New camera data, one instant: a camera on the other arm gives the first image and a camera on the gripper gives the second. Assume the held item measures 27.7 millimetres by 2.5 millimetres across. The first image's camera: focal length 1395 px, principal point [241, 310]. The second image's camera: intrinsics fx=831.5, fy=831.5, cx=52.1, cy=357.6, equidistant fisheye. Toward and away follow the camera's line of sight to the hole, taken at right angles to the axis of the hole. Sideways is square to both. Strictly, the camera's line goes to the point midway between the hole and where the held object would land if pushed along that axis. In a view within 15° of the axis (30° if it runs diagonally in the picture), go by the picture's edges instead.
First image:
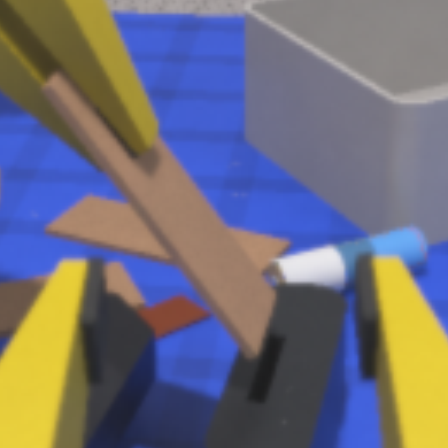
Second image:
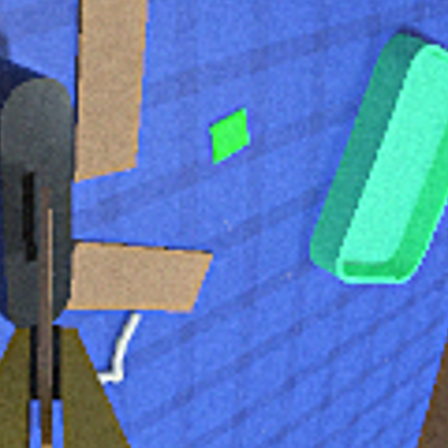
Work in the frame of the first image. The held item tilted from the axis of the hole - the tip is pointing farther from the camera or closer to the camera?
closer
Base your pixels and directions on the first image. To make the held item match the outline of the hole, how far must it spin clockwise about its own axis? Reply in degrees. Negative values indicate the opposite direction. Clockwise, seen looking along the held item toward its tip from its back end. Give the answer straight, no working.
1
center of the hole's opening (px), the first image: [267, 367]
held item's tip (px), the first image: [263, 326]
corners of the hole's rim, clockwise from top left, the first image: [268, 334], [286, 336], [264, 403], [245, 401]
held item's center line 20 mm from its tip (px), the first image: [215, 263]
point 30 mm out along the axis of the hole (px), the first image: [267, 260]
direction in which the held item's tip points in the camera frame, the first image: [0.57, 0.75, 0.34]
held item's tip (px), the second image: [47, 230]
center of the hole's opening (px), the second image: [29, 218]
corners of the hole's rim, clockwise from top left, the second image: [21, 174], [34, 170], [36, 259], [24, 264]
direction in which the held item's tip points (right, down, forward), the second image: [0.00, -0.62, 0.79]
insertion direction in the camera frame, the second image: [-0.57, -0.49, 0.66]
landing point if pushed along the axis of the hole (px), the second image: [25, 216]
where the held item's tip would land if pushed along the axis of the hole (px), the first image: [263, 364]
